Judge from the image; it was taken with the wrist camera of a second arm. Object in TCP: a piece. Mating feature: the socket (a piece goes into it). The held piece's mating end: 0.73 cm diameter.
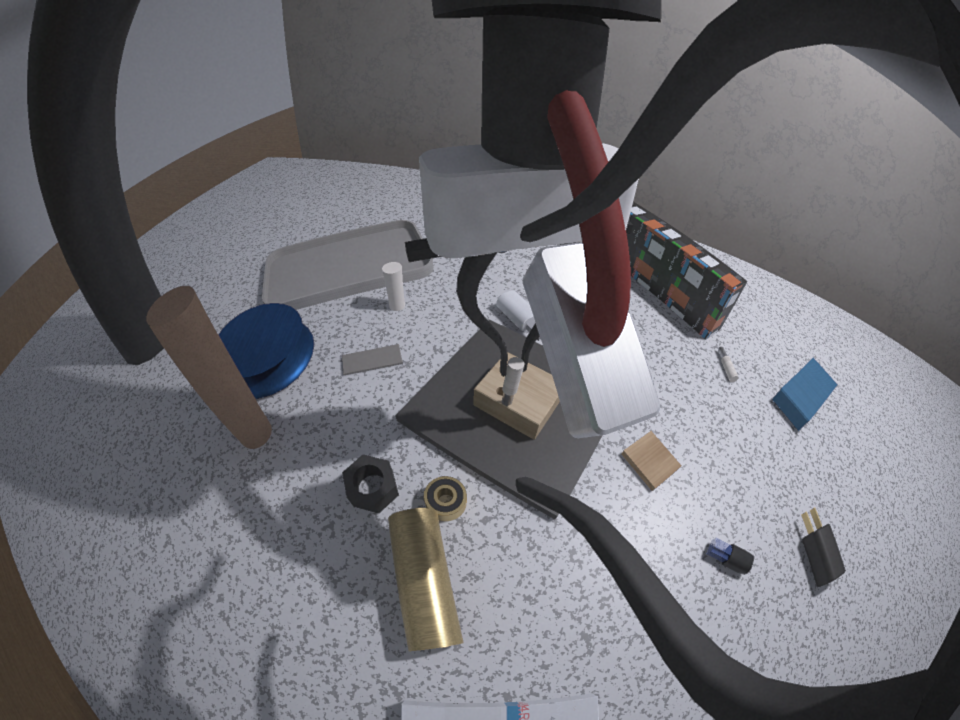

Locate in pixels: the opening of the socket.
[501, 391]

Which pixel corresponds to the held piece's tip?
[506, 402]

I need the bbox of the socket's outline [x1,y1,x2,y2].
[496, 386, 507, 395]

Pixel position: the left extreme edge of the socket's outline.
[496, 390]

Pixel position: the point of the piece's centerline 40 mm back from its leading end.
[516, 363]

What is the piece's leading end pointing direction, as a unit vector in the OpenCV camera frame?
[-0.09, 0.67, 0.74]

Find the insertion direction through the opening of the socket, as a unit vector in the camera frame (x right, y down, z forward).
[-0.04, 0.66, 0.75]

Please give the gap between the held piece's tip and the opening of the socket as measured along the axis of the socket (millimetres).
1.6 mm

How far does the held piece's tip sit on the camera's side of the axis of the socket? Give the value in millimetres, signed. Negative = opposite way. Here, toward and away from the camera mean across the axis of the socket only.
10.1

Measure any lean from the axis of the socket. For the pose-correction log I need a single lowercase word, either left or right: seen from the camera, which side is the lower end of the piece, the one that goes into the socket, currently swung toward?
left

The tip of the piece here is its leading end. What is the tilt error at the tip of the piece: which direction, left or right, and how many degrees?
Left, 3°

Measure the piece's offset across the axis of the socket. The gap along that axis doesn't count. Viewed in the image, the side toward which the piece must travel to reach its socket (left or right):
Left

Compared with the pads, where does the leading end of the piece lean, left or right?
left
